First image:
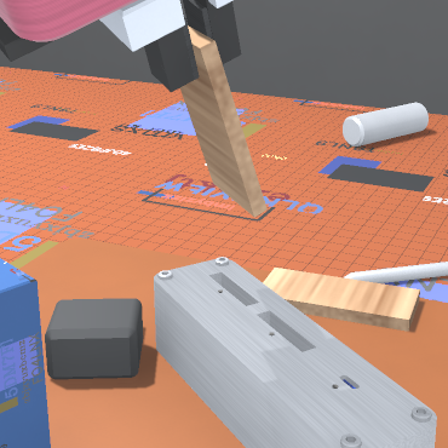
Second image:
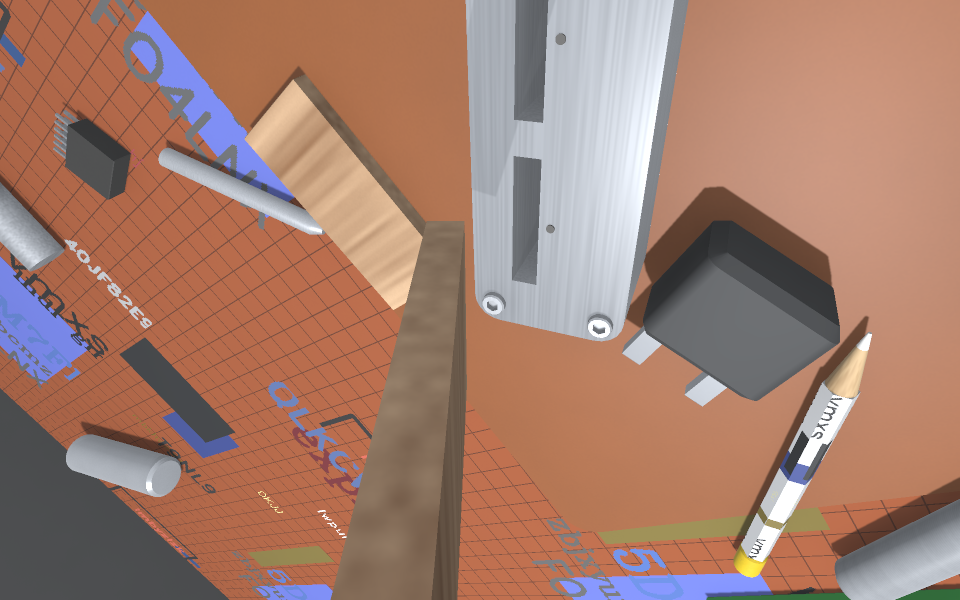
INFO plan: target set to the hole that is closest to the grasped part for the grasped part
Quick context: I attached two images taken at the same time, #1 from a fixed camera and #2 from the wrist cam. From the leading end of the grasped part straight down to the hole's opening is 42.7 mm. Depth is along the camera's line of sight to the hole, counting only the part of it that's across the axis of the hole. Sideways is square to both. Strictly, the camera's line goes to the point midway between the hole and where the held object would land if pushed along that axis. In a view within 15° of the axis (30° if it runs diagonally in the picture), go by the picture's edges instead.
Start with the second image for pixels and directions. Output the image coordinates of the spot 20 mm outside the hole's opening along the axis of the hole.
(495, 267)

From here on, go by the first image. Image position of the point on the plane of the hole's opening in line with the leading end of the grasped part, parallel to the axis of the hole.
(239, 293)

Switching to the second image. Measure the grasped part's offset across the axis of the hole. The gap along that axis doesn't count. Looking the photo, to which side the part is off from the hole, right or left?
Left

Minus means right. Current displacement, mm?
2.7 mm

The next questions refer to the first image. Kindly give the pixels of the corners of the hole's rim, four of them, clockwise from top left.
(208, 275), (221, 272), (259, 302), (246, 306)

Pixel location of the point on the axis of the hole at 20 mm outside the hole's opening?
(233, 244)

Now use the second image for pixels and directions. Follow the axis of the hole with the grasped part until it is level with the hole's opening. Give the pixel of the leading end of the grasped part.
(525, 204)

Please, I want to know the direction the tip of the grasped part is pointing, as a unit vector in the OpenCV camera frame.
[0.01, -0.47, 0.88]

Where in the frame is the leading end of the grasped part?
(448, 309)

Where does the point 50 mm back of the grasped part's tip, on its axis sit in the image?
(419, 561)

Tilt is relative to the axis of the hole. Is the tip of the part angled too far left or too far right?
Too far left

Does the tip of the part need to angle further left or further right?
Further right

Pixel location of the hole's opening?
(525, 224)

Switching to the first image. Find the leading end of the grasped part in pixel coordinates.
(239, 196)

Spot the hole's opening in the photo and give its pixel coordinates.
(233, 288)

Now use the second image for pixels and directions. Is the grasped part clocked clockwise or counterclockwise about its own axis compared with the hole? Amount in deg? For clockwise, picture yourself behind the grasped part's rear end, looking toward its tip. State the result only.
counterclockwise, 0.3°

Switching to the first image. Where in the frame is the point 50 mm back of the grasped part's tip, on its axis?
(204, 91)

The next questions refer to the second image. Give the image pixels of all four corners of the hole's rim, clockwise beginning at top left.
(513, 155), (541, 159), (536, 285), (512, 280)

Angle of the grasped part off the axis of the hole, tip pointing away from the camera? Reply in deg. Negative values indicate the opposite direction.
17.9

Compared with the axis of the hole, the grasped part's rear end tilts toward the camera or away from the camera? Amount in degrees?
toward, 17.9°

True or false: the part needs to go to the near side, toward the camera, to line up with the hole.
False

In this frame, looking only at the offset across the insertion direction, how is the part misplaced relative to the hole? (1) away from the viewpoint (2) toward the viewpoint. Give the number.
2

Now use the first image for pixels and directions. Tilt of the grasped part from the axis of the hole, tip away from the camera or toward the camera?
away

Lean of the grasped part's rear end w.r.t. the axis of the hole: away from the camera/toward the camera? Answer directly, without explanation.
toward

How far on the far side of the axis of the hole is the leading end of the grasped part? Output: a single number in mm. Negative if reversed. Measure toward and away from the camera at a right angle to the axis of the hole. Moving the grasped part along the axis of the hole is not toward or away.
-4.3

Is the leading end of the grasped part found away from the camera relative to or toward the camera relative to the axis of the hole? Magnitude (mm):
toward, 4.3 mm
